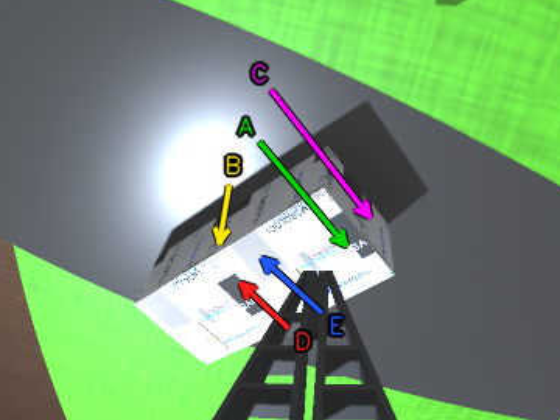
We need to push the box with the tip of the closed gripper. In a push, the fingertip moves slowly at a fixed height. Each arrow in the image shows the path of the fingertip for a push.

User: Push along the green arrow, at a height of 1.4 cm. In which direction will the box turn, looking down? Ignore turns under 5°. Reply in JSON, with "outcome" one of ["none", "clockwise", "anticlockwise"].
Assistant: {"outcome": "clockwise"}
